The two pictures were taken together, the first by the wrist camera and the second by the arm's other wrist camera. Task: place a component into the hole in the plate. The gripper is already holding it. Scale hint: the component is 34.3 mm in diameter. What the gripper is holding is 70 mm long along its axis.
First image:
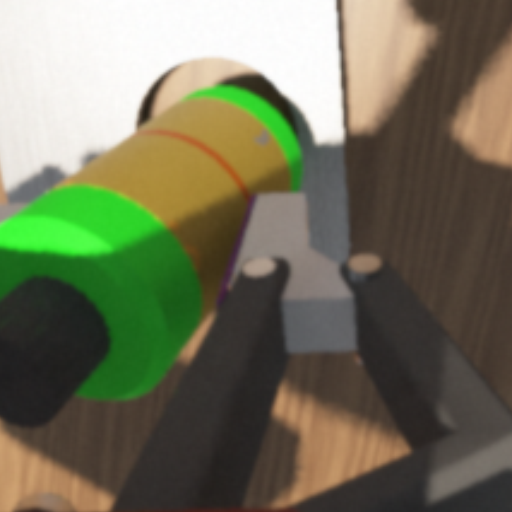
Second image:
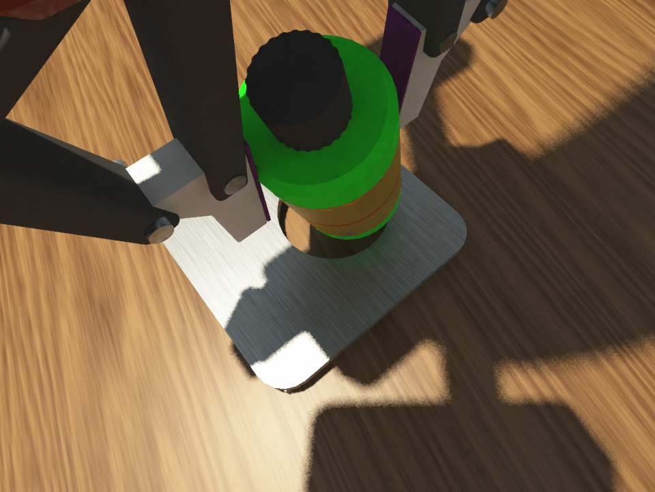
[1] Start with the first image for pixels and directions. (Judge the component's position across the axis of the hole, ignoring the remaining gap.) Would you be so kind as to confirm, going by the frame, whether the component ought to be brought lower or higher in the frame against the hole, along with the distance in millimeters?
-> Higher, 1.8 mm

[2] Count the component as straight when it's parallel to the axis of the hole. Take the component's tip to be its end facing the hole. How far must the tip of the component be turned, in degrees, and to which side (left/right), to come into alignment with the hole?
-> 16 degrees, left

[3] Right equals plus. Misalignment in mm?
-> 6.1 mm

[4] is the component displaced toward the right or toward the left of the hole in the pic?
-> toward the right

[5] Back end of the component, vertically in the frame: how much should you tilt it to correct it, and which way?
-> 10°, up
